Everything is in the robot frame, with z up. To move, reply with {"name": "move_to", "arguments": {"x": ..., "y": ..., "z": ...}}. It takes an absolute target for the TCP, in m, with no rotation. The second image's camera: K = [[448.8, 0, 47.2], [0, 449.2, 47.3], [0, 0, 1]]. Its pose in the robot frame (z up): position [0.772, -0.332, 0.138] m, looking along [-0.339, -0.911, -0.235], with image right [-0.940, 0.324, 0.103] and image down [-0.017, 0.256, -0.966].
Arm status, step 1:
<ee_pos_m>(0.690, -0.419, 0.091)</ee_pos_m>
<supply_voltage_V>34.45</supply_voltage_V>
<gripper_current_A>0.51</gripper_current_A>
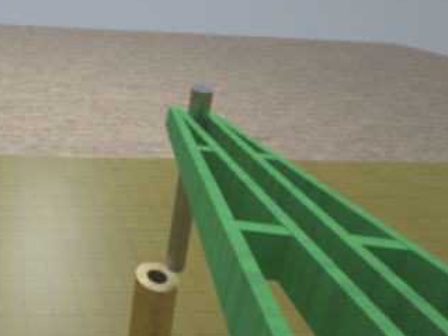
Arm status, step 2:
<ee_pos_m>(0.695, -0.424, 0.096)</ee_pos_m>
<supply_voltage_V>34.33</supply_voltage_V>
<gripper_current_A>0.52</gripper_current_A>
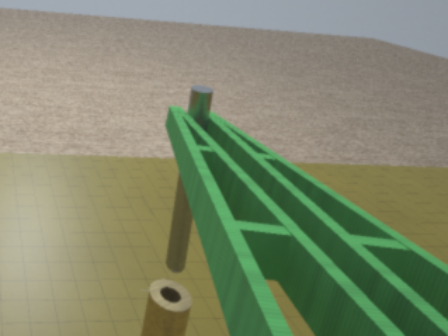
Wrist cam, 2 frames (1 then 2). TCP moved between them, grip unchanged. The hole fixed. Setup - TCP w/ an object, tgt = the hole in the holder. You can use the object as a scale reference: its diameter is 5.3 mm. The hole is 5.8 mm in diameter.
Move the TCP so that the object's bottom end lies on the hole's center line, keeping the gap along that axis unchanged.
{"name": "move_to", "arguments": {"x": 0.695, "y": -0.423, "z": 0.096}}
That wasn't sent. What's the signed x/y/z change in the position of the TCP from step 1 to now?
(0.005, -0.005, 0.005)
